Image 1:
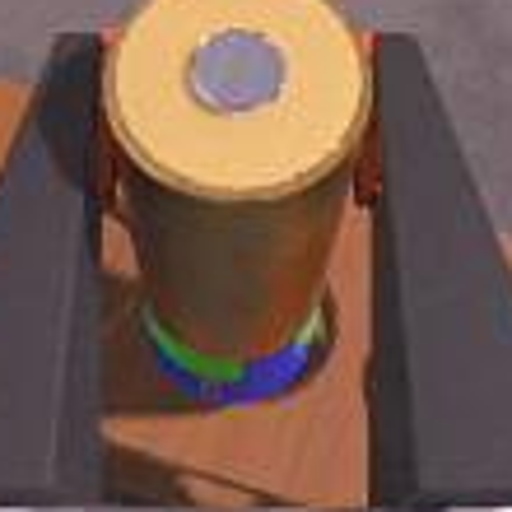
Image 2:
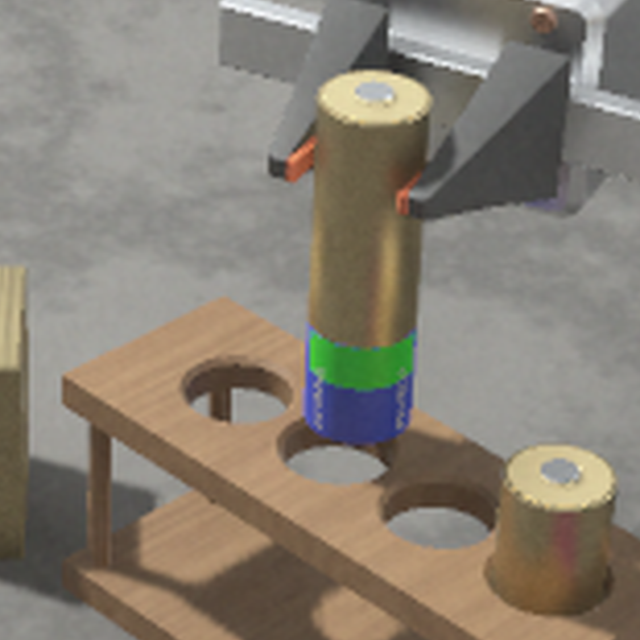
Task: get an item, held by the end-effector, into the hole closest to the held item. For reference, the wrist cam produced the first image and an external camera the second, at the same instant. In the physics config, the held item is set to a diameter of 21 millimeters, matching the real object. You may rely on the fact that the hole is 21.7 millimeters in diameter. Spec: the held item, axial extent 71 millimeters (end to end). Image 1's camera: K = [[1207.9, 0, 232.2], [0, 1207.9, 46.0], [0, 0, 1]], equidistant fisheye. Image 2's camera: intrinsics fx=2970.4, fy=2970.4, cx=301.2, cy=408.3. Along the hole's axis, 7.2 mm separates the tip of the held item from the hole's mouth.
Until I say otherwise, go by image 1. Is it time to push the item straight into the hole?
Not yet. Shift the item 3 mm right and 3 mm away from the camera. Then guide it straight in.
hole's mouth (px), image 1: (249, 320)
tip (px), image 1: (230, 325)
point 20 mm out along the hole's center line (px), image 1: (251, 275)
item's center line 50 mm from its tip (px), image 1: (235, 176)
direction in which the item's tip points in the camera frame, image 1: [-0.01, 0.49, 0.87]
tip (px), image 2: (357, 414)
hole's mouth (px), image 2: (337, 448)
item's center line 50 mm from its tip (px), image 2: (369, 192)
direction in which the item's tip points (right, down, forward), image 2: [-0.03, 0.83, 0.56]
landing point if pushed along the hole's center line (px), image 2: (355, 444)
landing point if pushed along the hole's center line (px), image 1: (230, 340)
